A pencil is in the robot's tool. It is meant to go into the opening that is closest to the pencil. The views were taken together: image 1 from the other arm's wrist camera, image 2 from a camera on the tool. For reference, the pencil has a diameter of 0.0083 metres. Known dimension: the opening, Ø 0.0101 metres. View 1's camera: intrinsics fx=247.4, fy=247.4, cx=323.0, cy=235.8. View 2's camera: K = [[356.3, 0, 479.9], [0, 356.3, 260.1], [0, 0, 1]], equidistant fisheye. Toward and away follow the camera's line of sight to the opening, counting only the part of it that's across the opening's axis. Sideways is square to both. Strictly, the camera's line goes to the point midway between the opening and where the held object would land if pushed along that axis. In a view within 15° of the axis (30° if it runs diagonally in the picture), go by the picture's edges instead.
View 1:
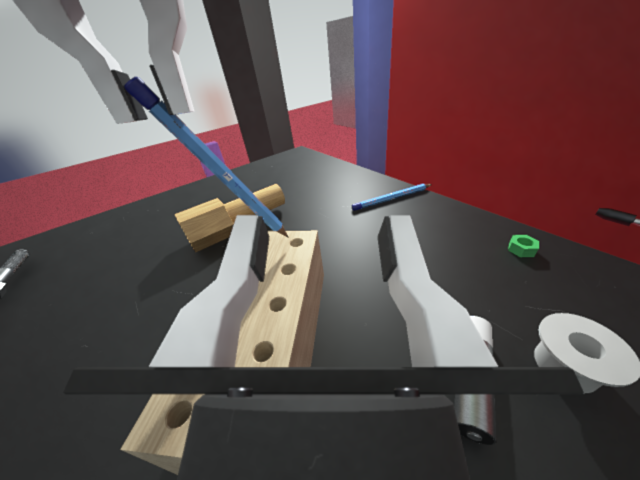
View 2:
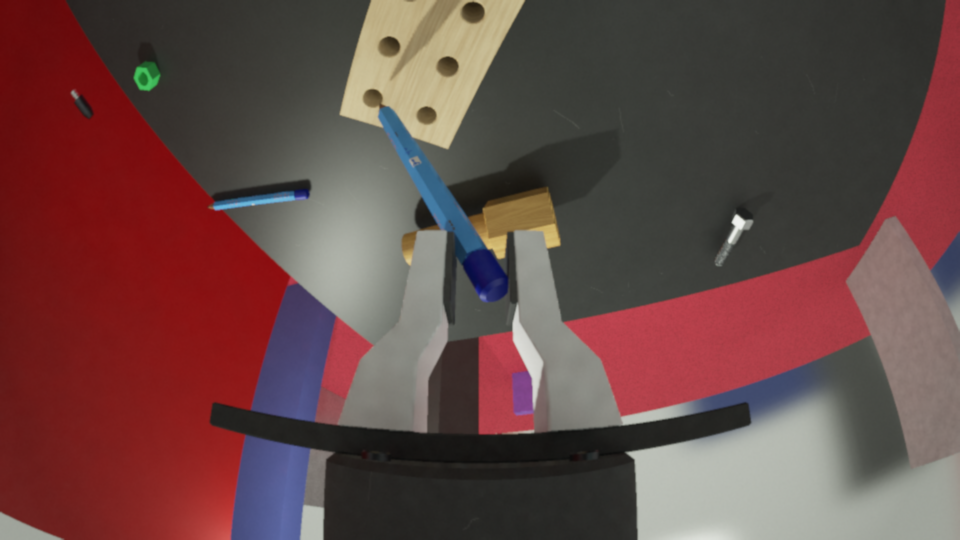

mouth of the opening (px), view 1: x=296, y=242
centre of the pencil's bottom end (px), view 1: x=288, y=237
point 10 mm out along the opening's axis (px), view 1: x=294, y=232
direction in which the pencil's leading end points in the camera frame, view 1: [0.50, 0.58, 0.64]
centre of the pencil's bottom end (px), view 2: x=380, y=104
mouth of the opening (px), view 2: x=372, y=98
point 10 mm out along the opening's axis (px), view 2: x=367, y=107
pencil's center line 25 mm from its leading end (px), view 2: x=392, y=124
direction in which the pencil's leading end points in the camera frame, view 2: [-0.43, -0.69, 0.59]
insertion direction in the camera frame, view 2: [0.00, -0.78, 0.63]
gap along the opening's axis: 6 mm
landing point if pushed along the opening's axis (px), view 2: x=382, y=99
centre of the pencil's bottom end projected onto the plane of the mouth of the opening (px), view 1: x=289, y=243
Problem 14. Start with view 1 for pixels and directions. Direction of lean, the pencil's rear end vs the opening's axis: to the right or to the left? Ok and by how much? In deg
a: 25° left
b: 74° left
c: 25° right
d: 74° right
a
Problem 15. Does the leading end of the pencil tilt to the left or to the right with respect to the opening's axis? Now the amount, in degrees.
25° right
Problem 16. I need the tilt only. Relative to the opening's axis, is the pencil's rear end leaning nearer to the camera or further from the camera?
nearer
